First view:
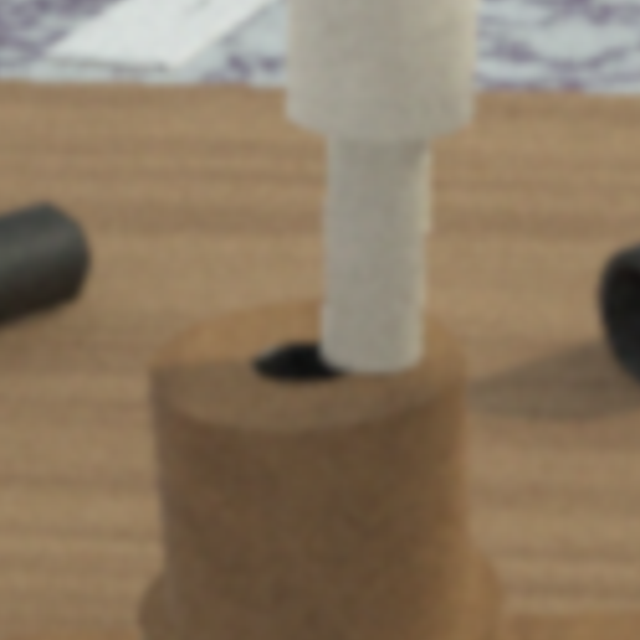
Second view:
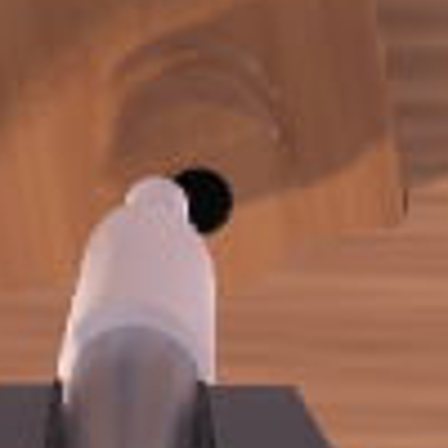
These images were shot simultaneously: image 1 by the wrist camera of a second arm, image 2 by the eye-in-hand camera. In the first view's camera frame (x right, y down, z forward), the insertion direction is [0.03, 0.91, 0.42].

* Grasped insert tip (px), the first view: [372, 355]
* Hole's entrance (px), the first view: [306, 361]
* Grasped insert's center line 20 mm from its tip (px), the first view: [381, 62]
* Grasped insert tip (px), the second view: [156, 206]
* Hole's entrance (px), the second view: [198, 201]
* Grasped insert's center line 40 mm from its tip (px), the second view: [132, 417]
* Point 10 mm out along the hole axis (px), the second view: [204, 234]
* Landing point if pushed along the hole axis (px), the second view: [156, 204]
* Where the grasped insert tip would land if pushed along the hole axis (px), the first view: [372, 361]

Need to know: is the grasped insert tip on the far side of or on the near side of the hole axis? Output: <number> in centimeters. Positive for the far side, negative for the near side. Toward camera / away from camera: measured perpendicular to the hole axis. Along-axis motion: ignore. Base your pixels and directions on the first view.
-0.07

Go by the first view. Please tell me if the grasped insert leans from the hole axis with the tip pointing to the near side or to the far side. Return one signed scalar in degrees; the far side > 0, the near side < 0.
-3.2

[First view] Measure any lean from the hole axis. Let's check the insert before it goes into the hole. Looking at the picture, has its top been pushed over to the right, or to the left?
Right

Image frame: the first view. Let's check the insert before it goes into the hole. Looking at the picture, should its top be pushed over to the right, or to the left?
Left

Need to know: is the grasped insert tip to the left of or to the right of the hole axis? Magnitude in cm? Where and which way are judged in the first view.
Right, 0.44 cm

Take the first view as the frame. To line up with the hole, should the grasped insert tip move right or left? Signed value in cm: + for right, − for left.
-0.44

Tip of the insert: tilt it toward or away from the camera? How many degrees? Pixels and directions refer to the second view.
Away, 3.7°
